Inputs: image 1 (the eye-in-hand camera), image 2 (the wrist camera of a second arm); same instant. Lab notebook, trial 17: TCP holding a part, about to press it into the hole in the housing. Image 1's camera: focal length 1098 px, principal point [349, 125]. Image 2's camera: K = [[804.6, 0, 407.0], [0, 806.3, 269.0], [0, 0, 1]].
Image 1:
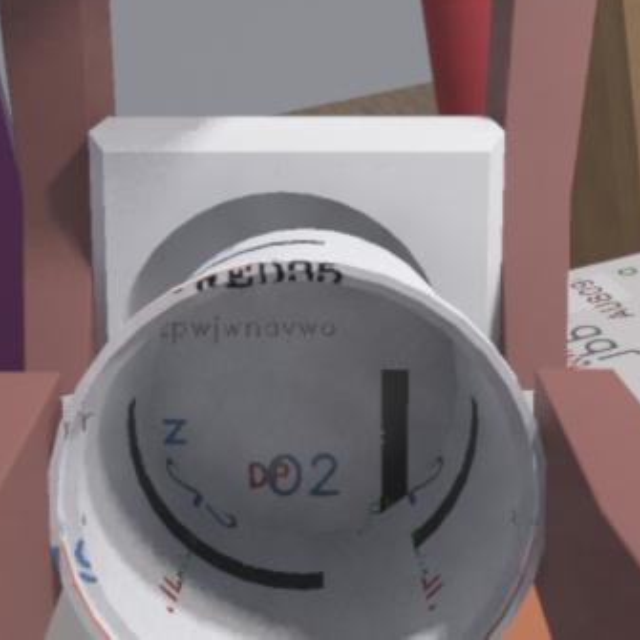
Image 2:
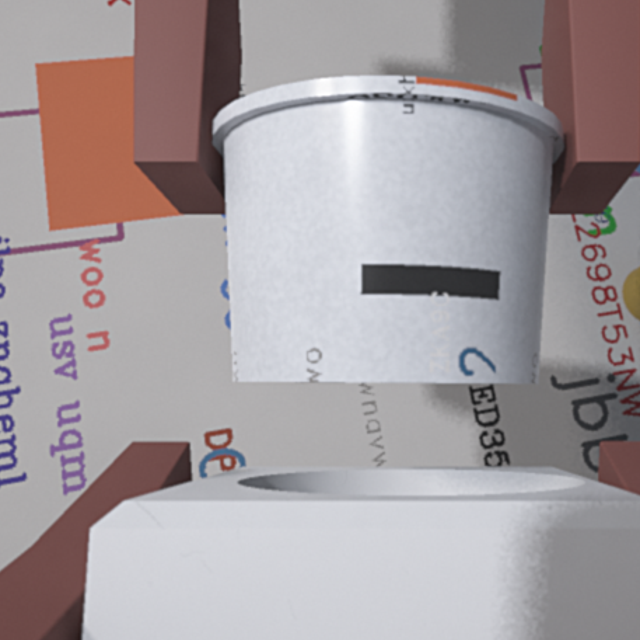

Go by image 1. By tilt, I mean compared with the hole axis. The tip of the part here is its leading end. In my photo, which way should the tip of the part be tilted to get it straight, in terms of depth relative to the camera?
Toward the camera
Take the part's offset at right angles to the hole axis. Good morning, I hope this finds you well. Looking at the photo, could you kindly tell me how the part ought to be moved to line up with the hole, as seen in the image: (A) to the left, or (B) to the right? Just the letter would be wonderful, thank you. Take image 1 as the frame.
A
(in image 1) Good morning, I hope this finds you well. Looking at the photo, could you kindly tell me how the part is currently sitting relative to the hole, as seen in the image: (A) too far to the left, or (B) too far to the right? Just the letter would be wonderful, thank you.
B
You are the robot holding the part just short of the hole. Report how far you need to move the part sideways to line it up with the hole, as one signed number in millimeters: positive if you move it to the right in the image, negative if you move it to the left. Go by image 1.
-3.3 mm
